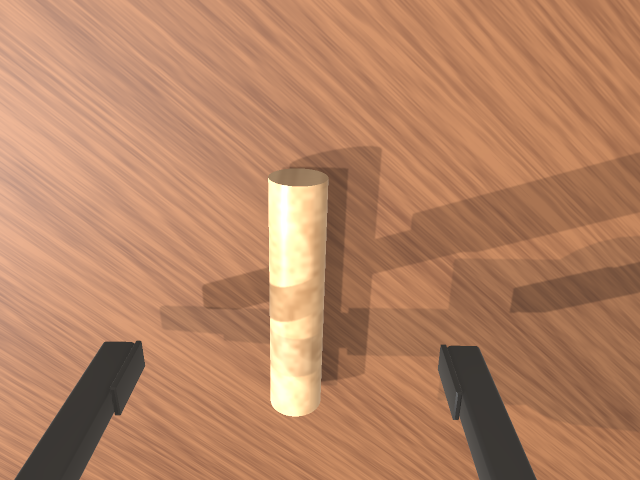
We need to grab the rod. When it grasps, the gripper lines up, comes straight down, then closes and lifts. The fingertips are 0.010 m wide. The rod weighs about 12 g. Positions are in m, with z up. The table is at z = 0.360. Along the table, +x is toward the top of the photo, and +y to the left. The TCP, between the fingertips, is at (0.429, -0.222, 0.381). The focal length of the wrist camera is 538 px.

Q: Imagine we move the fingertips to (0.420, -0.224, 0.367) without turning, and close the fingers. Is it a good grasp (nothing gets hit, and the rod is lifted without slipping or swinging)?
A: Yes

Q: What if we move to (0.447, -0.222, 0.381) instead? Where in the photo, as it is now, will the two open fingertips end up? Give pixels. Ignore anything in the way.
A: (135, 303) and (444, 307)

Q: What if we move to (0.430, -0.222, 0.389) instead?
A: (135, 364) and (444, 368)
